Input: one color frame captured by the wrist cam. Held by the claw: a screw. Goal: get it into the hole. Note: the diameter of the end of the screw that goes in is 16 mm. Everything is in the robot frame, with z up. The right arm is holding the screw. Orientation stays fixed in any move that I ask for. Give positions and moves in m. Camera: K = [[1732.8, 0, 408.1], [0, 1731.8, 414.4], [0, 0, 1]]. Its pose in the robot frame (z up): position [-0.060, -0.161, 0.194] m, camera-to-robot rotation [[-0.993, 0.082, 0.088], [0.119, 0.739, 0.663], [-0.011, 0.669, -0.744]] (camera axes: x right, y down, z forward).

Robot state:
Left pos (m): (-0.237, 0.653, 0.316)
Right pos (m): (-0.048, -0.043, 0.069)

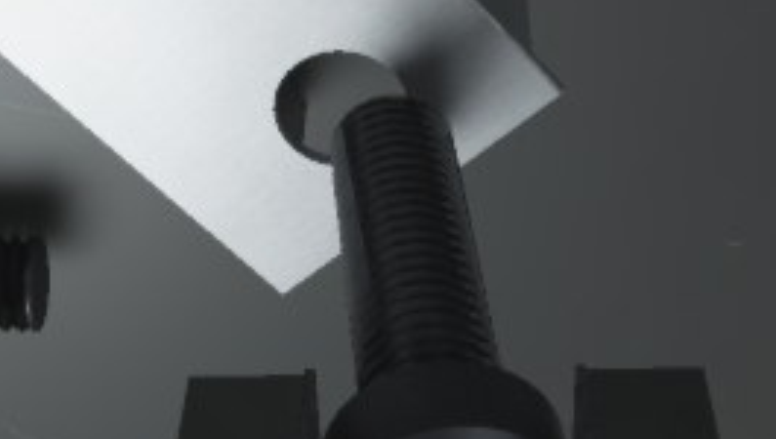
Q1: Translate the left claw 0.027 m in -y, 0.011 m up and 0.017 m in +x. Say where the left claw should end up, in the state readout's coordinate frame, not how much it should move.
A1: (-0.220, 0.626, 0.327)
